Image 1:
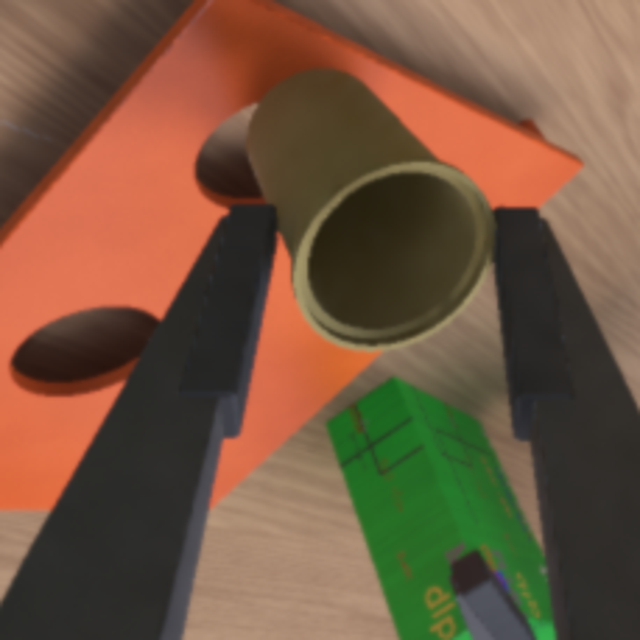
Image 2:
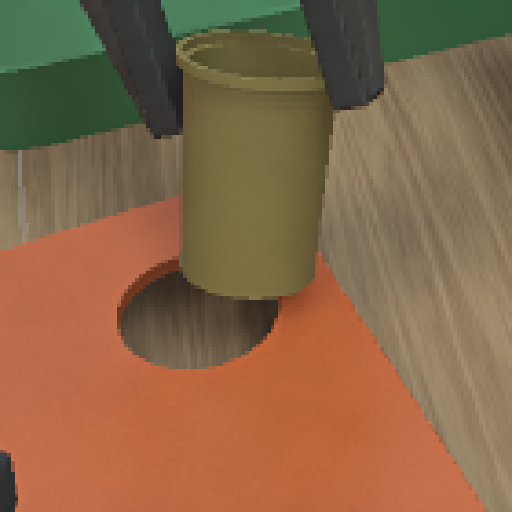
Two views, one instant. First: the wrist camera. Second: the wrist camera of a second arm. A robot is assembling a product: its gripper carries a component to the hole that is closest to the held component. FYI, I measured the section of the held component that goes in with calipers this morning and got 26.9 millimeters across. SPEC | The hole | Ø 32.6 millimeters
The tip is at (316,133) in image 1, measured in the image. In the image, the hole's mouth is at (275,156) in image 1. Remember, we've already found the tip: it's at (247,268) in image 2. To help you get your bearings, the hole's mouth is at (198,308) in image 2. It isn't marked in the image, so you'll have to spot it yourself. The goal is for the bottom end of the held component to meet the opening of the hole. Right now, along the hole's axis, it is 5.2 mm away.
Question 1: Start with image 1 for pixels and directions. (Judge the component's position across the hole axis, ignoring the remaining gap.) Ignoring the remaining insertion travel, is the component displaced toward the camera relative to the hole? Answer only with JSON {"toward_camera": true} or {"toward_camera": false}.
{"toward_camera": true}
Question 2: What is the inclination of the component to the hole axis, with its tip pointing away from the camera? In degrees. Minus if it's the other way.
+20
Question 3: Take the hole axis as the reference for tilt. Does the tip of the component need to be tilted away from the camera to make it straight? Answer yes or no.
no
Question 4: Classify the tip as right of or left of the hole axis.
Right
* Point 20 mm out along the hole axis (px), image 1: (305,233)
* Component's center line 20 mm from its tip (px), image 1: (348,182)
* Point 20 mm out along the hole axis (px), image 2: (186,235)
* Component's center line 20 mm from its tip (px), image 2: (254,176)
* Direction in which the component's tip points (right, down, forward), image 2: [-0.12, 0.91, 0.40]
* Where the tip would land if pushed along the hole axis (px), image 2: (249,286)
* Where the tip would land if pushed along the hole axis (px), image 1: (307,115)
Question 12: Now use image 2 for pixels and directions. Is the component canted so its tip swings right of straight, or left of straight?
Left
